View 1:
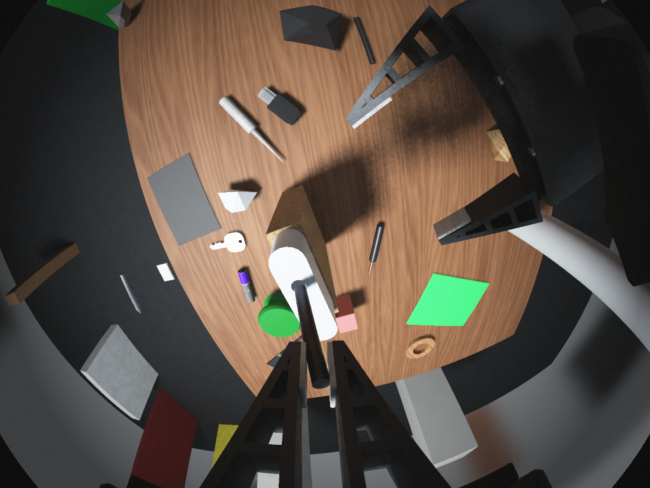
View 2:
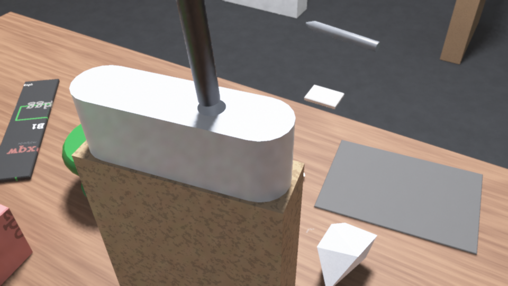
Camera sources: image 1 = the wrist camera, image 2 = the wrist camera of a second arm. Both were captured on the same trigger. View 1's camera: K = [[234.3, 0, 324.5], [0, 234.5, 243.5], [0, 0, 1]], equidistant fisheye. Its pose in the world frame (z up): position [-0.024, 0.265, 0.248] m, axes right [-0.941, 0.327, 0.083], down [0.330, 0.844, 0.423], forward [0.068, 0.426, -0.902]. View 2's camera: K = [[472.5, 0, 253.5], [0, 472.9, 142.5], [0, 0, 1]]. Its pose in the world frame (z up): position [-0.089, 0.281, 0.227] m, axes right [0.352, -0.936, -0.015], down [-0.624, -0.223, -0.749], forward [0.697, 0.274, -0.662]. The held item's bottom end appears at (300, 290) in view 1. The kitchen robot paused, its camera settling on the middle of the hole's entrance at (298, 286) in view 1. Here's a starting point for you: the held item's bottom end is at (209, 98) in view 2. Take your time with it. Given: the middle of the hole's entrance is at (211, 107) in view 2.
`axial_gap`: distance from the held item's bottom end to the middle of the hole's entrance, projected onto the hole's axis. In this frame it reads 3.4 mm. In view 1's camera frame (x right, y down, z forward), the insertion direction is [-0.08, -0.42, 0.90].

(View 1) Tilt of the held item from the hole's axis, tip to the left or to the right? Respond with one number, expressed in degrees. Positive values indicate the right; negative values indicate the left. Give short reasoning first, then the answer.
Tip at (300, 290)
50 mm back along its center line: (318, 371)
If it were straight, that would be at (300, 375)
The difference has a component of 17.5 px to the right
At about 2.99 px/mm, that's 17.5 / 2.99 = 5.9 mm
Its back end leans asin(5.9 / 50) = 7° that way, so its tip points to the left
Answer: -7
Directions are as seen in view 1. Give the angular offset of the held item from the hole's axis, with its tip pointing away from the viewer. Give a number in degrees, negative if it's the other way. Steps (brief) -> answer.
If it were straight, the held item would be seen about 36° from end-on
It's seen about 35° from end-on
Its back end leans 36 - 35 = 1° toward the viewer, so its tip points away from the viewer
Answer: 1
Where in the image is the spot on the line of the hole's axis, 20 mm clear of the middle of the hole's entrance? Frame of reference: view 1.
(298, 312)
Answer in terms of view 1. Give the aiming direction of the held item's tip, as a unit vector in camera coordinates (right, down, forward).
[-0.20, -0.39, 0.90]
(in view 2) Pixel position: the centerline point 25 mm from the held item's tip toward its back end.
(193, 18)
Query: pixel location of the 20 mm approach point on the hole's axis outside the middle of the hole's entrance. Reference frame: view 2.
(205, 42)
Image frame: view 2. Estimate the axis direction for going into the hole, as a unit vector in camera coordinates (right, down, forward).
[0.02, 0.75, 0.66]
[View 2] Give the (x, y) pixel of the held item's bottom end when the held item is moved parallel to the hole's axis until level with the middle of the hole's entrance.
(210, 108)
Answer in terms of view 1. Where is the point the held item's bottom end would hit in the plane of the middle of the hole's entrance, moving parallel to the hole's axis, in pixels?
(300, 286)
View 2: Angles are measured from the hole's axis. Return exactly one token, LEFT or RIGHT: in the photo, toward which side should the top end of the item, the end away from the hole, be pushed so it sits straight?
RIGHT
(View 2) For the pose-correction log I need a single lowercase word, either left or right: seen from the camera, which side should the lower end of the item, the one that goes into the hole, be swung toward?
left
